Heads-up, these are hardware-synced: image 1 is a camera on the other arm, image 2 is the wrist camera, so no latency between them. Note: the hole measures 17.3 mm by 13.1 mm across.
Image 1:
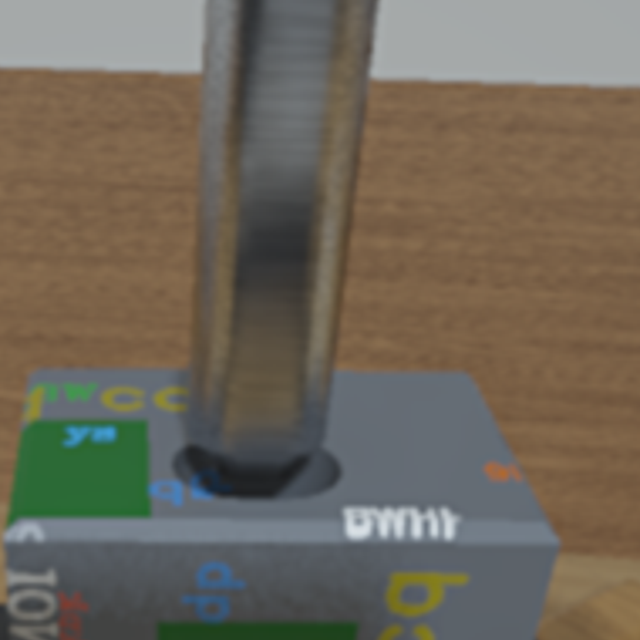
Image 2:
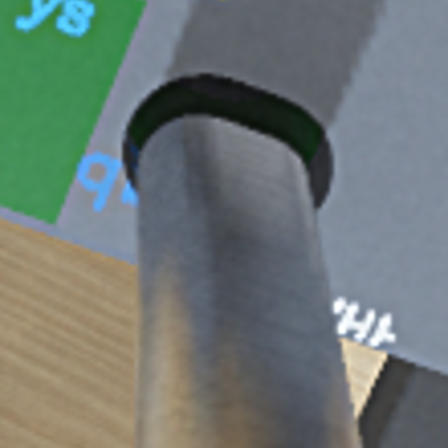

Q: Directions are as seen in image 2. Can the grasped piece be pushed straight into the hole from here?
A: Yes. It's lined up and straight, so guide it straight in.
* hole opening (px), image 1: [256, 466]
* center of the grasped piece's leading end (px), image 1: [253, 467]
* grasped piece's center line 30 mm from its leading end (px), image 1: [278, 158]
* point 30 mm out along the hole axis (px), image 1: [281, 159]
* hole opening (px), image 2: [228, 159]
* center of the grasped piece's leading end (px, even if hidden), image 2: [221, 164]
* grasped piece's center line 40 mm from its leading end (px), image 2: [243, 392]
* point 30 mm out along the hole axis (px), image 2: [242, 319]
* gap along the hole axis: 0.2 mm
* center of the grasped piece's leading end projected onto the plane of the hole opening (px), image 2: [221, 163]
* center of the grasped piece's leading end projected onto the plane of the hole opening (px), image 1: [253, 468]

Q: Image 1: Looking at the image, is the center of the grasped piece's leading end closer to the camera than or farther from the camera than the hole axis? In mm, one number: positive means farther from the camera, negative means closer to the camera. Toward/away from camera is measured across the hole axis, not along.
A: -0.5
